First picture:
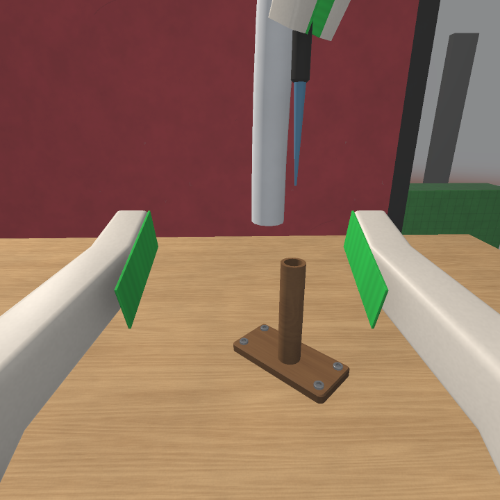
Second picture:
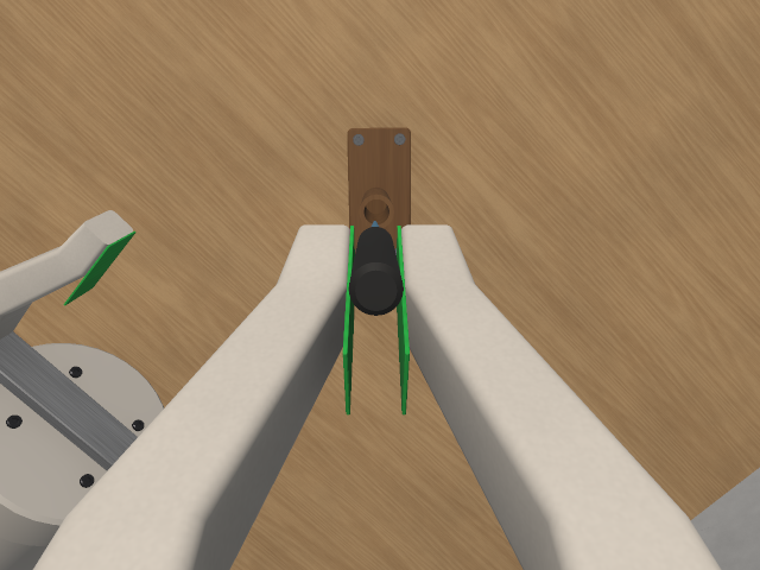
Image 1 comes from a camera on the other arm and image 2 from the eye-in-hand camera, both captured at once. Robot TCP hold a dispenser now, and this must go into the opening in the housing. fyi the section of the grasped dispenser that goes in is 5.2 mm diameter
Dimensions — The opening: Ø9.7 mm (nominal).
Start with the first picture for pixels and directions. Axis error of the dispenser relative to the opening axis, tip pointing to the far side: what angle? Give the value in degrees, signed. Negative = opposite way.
0

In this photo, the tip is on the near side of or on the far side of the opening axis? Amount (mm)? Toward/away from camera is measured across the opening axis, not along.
0 mm
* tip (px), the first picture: [295, 185]
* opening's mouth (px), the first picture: [293, 262]
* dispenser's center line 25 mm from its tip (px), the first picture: [297, 130]
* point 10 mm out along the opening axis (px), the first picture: [294, 244]
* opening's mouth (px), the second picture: [376, 212]
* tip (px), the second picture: [375, 222]
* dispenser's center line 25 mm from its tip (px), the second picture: [375, 232]
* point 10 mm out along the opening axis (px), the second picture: [376, 214]
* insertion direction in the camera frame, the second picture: [0.00, -0.23, 0.97]
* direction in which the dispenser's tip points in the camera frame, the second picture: [0.00, -0.23, 0.97]
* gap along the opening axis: 40 mm
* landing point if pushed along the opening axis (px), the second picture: [374, 211]
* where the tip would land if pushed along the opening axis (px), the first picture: [292, 262]
